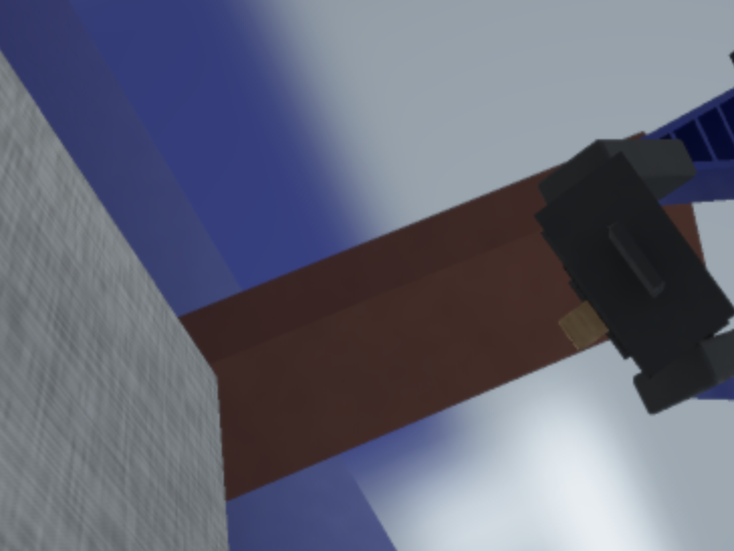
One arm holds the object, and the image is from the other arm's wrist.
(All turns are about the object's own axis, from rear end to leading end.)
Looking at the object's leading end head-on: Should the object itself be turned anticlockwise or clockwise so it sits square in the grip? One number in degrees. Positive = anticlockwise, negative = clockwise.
-10
